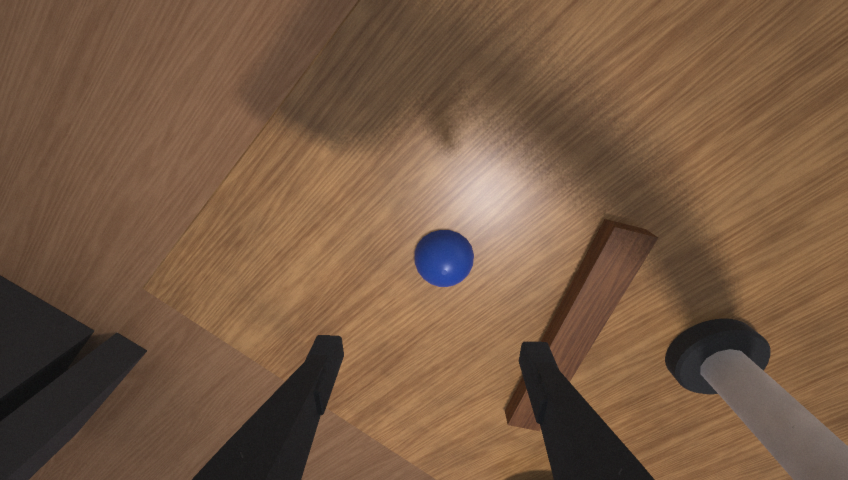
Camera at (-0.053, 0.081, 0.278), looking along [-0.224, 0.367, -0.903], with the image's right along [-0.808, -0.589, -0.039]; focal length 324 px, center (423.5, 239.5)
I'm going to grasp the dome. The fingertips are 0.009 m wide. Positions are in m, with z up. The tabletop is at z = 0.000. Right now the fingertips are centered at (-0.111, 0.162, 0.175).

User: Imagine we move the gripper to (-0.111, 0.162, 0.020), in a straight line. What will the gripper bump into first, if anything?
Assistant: Nothing

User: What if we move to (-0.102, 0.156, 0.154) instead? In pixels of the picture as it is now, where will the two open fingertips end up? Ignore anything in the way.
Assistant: (344, 297) and (503, 301)

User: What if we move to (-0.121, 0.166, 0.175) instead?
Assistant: (358, 363) and (529, 369)

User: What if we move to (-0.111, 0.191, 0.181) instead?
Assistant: (306, 396) and (475, 402)

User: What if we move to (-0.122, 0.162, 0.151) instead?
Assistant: (375, 322) and (526, 327)

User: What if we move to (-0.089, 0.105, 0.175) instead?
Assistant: (370, 217) and (588, 221)

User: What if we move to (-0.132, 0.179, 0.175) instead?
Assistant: (364, 390) and (528, 396)

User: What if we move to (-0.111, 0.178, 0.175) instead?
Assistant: (324, 368) and (492, 374)

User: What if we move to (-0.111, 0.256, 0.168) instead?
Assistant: (260, 440) and (395, 446)
